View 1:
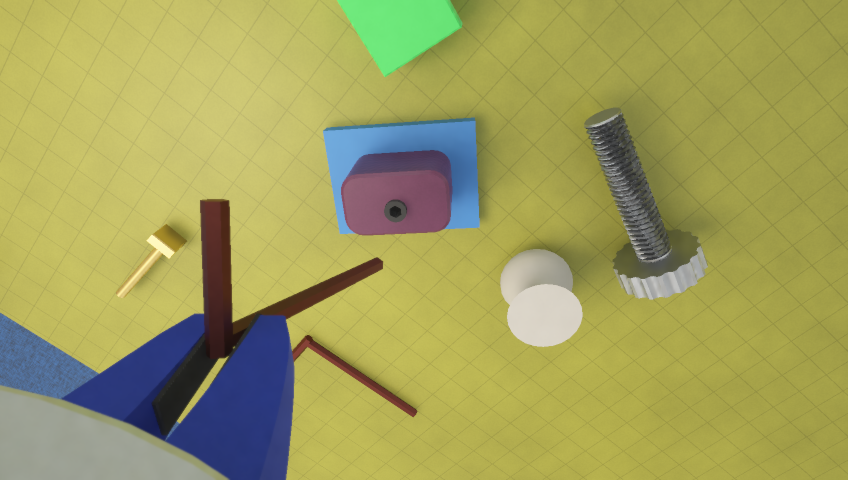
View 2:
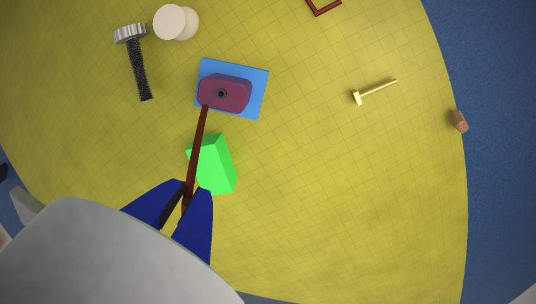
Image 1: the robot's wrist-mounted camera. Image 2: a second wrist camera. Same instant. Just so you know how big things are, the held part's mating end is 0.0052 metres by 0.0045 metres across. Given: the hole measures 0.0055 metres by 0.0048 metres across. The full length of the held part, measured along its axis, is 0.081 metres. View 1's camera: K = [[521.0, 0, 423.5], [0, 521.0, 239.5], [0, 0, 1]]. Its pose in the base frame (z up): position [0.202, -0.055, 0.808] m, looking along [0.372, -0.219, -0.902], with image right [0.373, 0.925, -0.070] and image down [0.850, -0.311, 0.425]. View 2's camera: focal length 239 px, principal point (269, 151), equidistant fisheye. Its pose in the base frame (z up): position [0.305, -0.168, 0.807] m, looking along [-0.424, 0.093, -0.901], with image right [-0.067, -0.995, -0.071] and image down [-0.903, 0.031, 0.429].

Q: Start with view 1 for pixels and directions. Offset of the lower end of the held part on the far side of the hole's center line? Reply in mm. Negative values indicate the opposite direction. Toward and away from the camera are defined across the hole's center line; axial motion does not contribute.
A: 1
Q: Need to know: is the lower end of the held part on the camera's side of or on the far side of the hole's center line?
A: far side
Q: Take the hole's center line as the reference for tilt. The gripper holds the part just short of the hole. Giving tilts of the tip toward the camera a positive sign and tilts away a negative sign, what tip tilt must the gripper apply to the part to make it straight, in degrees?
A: +11°
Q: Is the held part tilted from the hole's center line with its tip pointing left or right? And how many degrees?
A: 18° right
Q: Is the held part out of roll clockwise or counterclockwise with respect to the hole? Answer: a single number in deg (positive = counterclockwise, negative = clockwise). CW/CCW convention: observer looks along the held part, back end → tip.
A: -4
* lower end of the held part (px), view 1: (377, 264)
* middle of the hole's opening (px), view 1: (395, 211)
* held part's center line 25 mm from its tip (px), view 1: (343, 280)
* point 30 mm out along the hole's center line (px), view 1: (385, 243)
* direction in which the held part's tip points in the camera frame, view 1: [0.31, -0.15, 0.94]
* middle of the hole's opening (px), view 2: (220, 93)
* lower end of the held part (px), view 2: (205, 106)
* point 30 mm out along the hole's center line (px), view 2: (210, 102)
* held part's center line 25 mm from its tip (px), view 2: (200, 129)
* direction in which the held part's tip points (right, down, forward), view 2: [-0.08, -0.70, 0.71]
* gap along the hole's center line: 45 mm
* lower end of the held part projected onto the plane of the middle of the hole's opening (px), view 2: (221, 93)
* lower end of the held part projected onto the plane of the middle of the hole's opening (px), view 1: (393, 213)
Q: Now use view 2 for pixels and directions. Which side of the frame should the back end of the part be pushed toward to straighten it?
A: Left
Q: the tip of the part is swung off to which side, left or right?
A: left
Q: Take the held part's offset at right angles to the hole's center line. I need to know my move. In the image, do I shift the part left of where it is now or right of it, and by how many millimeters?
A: Left of it, 1 mm
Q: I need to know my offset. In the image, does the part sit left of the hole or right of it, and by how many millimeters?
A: Right of it, 1 mm
